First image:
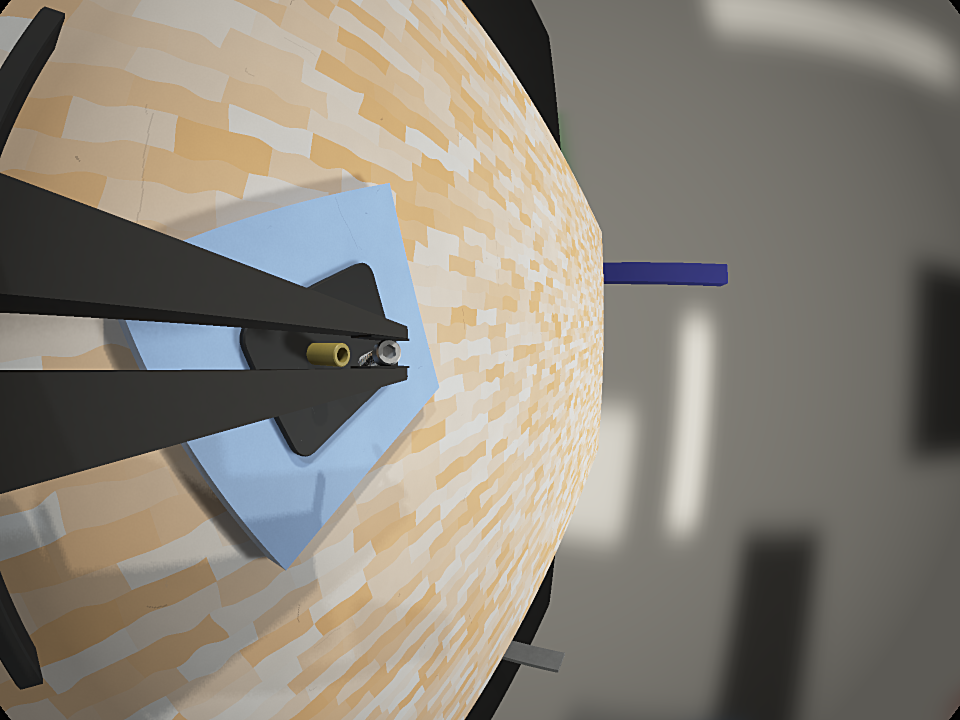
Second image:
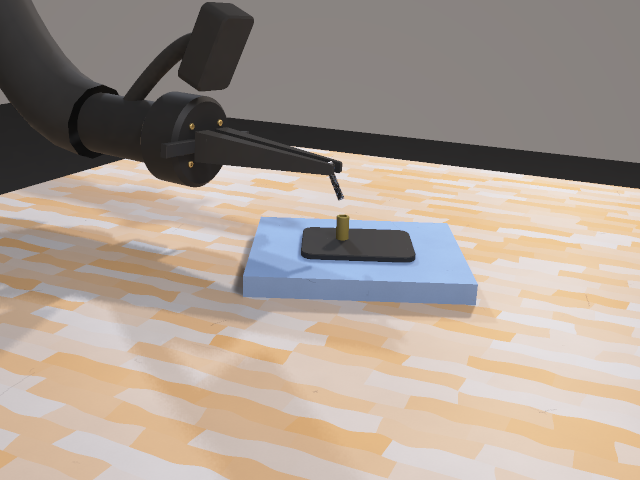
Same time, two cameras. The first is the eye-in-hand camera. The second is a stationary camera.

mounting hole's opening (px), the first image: (342, 355)
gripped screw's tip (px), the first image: (364, 362)
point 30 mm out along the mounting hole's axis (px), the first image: (405, 357)
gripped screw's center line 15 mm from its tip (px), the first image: (377, 356)
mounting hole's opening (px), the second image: (343, 216)
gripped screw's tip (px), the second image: (341, 199)
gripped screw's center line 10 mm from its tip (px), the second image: (336, 186)
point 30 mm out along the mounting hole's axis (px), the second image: (344, 174)
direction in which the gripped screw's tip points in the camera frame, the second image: [0.36, 0.93, -0.10]
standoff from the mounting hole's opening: 12.6 mm
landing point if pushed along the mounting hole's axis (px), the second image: (340, 216)
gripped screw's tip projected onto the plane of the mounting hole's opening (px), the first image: (340, 360)
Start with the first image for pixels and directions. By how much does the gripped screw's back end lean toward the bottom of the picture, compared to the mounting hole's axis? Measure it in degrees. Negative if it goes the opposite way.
-8
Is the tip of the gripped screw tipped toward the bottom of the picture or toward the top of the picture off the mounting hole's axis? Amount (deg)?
8° down
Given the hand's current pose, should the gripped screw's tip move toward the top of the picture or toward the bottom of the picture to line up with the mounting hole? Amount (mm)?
2.2 mm up
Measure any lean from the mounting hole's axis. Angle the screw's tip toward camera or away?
toward
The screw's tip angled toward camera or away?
away
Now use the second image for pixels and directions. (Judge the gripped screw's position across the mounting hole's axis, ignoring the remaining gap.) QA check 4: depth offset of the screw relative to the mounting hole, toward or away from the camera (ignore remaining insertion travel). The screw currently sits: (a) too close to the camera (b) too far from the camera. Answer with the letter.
a
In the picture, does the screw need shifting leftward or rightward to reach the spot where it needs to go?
It needs shifting rightward.
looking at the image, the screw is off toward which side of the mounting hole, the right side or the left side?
the left side
